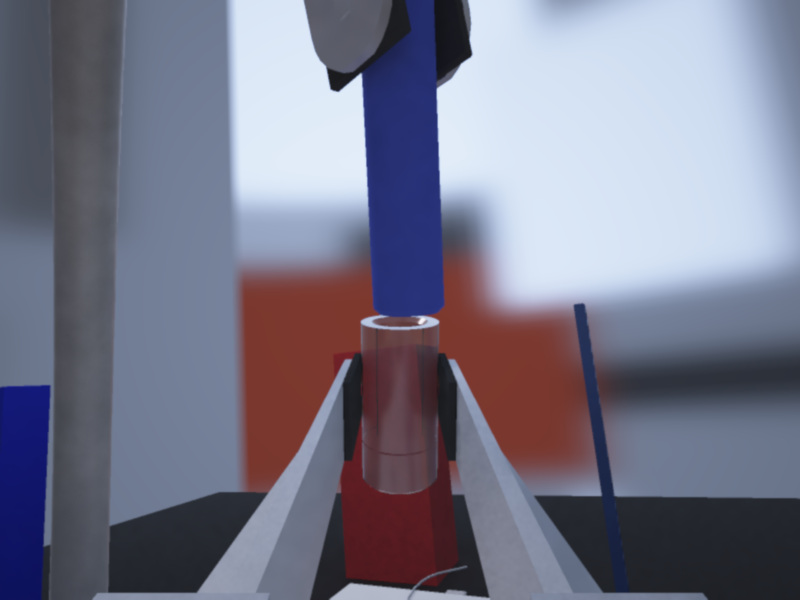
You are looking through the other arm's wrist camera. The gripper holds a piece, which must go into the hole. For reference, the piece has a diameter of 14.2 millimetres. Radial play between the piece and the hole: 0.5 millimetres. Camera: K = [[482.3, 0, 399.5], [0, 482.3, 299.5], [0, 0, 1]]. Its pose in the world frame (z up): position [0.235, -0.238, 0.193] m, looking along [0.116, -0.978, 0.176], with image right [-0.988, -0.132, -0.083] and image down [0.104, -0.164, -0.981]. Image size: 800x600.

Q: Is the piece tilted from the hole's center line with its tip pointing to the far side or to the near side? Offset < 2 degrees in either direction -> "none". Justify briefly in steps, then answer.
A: If it were straight, the piece would be seen about 80° from end-on
It's seen about 83° from end-on
Its tail end leans 83 - 80 = 3° to the far side, so its tip points to the near side
So: Near side
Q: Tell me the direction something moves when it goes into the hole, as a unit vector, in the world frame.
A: [0.12, -0.31, -0.94]
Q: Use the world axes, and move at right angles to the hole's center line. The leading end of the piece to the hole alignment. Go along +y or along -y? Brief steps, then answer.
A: Move right ≈ -2.3 mm, along [-0.99, -0.13, -0.09]
Move to the far side ≈ 56.2 mm, along [0.09, -0.94, 0.32]
y: -2.3 × -0.13 + 56.2 × -0.94 = -52.5 mm
So: -y
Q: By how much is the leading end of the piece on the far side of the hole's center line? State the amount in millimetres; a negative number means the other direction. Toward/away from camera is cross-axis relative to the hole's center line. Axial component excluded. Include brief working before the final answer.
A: Tip at x=409, y=312, hole at x=399, y=321
Gap along the axis ≈ 12.7 mm
Pushed straight in, it lands at x=408, y=373
Its miss has a component of 49.9 px to the near side
Scale that way ≈ 0.89 px/mm
Offset = 49.9 / 0.89 = 56.1 mm
So: -56.1
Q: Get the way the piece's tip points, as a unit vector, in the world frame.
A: [0.07, -0.27, -0.96]
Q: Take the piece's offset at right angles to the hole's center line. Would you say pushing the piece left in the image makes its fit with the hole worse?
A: No
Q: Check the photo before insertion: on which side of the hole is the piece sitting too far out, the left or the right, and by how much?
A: The right, 2.3 mm
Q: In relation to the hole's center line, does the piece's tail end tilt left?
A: Yes
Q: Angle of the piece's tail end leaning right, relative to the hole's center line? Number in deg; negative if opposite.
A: -3
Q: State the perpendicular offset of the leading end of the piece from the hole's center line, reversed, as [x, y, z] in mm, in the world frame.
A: [7.4, -52.8, 18.0]
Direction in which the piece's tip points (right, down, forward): [0.04, 0.99, 0.10]
